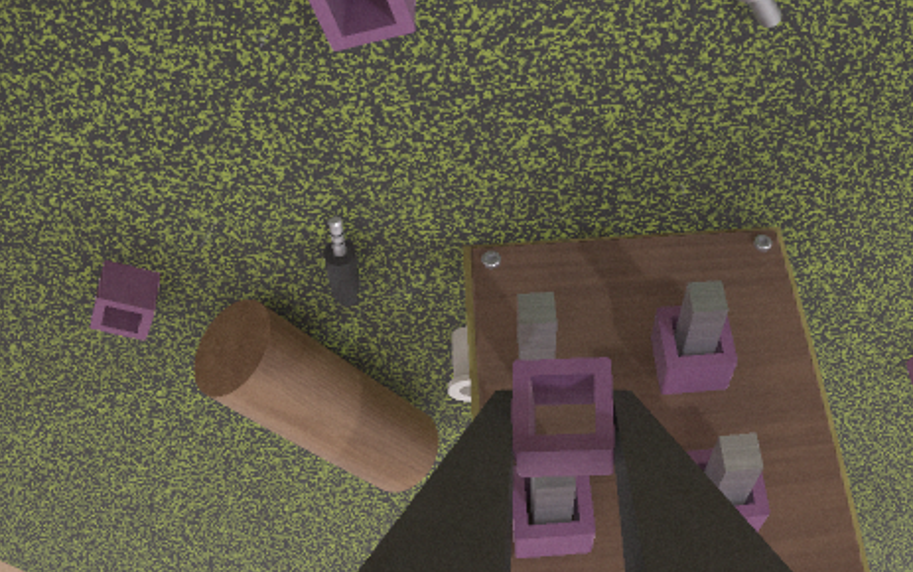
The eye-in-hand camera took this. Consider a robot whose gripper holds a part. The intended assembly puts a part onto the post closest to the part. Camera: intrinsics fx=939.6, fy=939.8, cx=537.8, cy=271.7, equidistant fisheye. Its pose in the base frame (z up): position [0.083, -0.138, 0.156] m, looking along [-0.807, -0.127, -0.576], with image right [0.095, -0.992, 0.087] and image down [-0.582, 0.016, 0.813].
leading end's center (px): [565, 432]
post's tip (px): [553, 469]
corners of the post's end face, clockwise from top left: [531, 452], [571, 449], [575, 486], [535, 489]
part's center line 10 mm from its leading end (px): [563, 411]
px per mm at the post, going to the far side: 4.5
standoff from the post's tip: 17.3 mm
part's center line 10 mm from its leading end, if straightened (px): [567, 407]
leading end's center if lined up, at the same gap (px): [556, 432]
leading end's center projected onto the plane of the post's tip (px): [562, 469]

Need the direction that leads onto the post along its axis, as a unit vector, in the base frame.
[-1.00, -0.08, 0.00]

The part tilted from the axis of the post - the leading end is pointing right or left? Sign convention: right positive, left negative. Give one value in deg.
4

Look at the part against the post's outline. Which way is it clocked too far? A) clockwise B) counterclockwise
A

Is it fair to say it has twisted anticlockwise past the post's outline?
No

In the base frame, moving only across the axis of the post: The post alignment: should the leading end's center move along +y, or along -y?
+y

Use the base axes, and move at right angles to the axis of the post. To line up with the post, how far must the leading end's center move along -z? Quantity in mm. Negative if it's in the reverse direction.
0.2

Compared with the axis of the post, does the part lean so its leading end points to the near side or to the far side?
far side

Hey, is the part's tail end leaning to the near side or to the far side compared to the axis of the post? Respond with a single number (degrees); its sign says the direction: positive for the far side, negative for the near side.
-4

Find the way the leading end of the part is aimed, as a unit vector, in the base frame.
[-0.98, -0.17, -0.06]

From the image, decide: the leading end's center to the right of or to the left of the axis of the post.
right

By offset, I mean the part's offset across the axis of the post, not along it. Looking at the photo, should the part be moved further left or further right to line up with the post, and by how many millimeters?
Further left, 1.8 mm
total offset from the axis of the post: 1.8 mm
